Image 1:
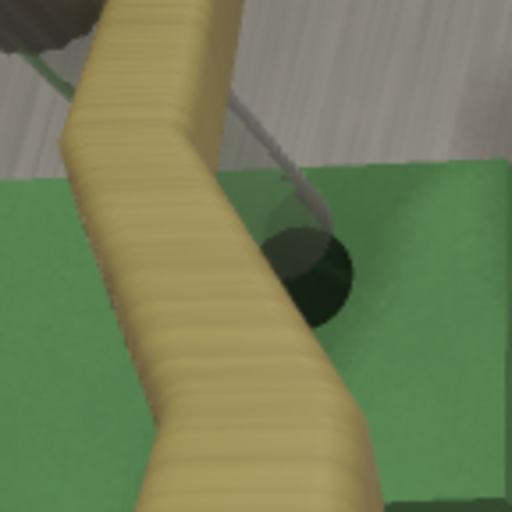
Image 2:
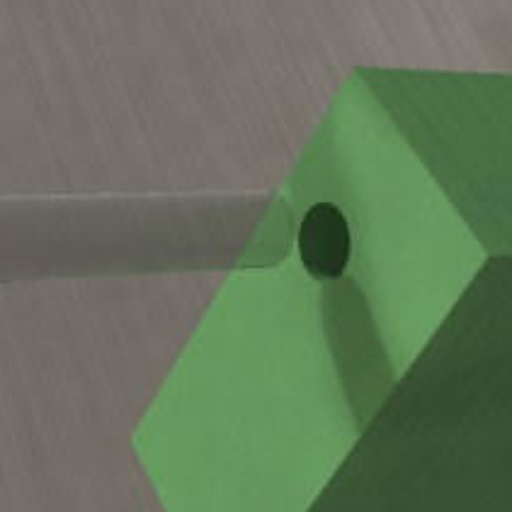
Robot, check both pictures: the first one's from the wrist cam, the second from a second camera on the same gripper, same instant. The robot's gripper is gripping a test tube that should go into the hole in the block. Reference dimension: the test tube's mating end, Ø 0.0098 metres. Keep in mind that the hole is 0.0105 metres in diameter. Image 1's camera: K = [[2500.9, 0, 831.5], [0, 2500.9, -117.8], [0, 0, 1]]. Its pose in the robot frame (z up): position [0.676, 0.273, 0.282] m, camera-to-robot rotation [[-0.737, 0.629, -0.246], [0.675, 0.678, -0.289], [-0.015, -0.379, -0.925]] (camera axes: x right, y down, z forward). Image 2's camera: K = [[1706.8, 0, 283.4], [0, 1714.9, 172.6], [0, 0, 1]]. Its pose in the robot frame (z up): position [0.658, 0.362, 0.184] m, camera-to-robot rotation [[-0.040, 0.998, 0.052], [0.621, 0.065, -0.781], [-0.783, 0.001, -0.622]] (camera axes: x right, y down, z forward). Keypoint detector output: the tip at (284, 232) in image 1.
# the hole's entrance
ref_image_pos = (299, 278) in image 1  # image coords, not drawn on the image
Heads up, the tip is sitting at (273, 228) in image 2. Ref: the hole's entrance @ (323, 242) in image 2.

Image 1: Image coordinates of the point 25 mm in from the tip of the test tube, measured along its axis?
(216, 160)
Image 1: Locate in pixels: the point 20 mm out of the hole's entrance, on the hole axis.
(253, 227)
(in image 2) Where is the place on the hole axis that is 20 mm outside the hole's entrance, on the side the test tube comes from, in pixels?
(197, 246)
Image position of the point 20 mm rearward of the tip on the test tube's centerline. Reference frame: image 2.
(142, 234)
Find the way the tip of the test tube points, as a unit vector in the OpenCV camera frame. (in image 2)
[0.79, -0.01, 0.61]
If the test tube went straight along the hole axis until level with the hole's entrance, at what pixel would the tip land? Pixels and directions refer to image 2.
(312, 227)
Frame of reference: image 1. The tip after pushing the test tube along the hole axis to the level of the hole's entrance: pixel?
(298, 249)
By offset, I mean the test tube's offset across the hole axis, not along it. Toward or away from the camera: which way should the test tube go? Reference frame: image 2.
Toward the camera
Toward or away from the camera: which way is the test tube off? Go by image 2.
Away from the camera
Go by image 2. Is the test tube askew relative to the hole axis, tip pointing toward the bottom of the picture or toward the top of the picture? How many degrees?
1 deg up
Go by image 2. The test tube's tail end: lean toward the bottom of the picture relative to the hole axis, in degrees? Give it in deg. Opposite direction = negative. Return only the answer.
1
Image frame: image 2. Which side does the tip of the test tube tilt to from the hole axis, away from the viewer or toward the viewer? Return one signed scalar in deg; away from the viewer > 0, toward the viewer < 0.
-1
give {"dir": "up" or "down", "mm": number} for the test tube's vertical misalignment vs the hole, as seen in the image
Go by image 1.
{"dir": "up", "mm": 3.0}
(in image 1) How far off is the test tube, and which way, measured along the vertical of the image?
3.0 mm toward the top
